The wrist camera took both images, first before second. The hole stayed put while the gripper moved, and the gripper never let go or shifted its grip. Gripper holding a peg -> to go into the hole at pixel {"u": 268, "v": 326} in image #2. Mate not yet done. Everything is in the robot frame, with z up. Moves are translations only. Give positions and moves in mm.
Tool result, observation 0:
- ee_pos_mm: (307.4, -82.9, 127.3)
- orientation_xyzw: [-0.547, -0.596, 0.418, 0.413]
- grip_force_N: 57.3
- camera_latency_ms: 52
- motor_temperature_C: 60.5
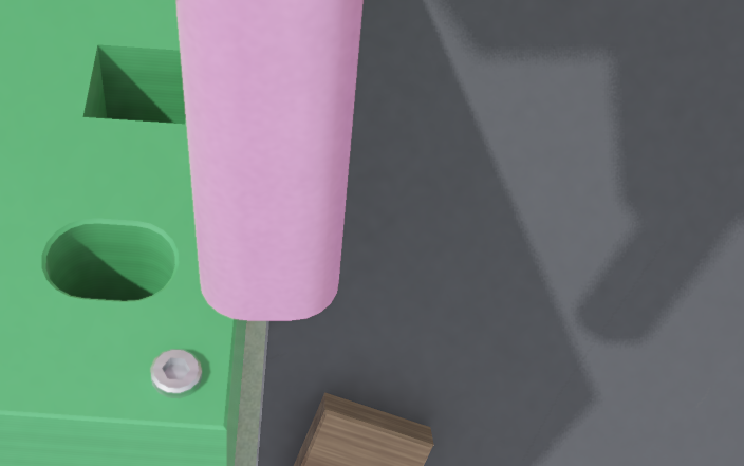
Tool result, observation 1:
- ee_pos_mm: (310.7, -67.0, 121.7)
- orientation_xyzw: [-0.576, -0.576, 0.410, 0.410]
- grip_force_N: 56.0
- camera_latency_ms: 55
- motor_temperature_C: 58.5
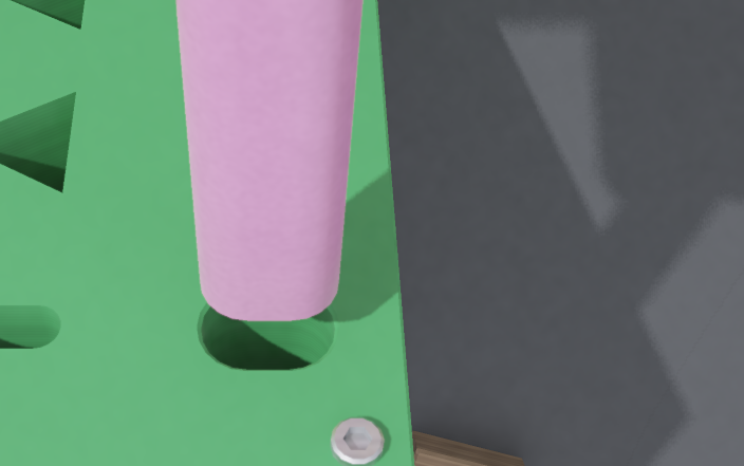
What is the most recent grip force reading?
56.0 N

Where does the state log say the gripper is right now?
(310.7, -67.0, 121.7)

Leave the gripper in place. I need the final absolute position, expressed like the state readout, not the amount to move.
(310.7, -67.0, 121.7)
